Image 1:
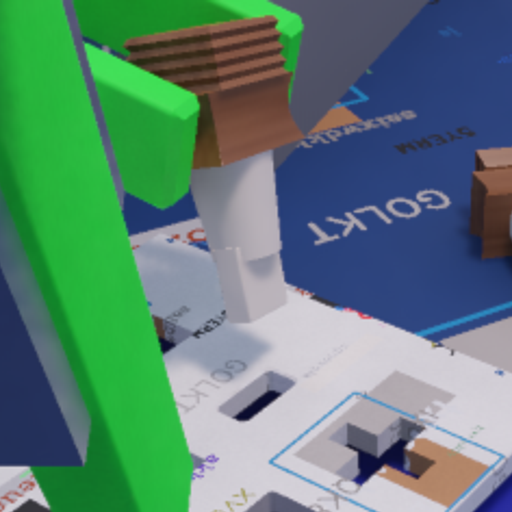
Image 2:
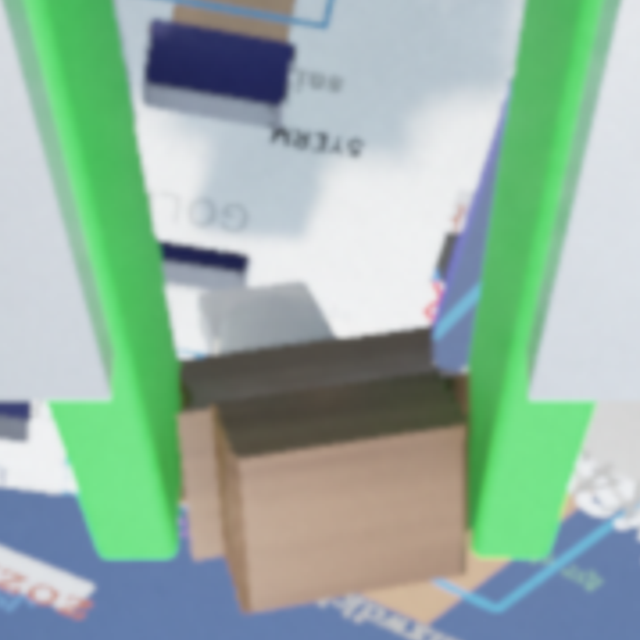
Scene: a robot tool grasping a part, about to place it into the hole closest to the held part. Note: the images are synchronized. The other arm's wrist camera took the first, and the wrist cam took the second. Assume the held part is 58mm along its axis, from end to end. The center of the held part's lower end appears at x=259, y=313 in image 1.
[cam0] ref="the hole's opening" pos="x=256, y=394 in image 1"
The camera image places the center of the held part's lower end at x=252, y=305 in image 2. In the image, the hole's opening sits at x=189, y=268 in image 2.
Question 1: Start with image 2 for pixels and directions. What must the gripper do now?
Swing the part's back end 12 degrees to the left and 18 degrees away from the viewer, pivoting on its tip. Turn it 11 degrees clockwise, as seen from its back end. Move the part 9.6 mm to the left and 5.4 mm away from the viewer. Then guide it straight in.
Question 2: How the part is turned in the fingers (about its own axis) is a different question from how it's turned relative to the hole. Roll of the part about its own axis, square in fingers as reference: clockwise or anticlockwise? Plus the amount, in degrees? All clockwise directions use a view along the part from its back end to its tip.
2 degrees anticlockwise
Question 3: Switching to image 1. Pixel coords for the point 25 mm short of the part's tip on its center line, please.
x=235, y=195
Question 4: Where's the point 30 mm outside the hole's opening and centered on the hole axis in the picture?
x=245, y=272
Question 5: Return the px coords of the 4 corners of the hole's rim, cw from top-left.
x=214, y=408, x=268, y=367, x=298, y=380, x=244, y=422
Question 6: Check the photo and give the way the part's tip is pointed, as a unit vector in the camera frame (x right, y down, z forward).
[0.15, 0.91, 0.38]
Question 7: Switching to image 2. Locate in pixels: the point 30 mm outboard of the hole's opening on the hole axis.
x=171, y=407
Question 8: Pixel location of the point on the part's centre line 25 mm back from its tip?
x=289, y=382
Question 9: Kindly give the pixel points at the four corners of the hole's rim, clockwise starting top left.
x=131, y=236, x=253, y=255, x=245, y=298, x=126, y=280
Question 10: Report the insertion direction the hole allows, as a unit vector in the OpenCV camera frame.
[0.00, -0.72, 0.69]
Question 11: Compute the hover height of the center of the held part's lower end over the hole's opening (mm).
13.3
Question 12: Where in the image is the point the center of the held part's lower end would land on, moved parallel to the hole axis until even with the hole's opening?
x=256, y=246
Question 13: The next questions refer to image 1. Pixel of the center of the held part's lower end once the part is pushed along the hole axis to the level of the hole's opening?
x=263, y=364
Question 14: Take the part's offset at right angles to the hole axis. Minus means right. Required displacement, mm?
2.0 mm
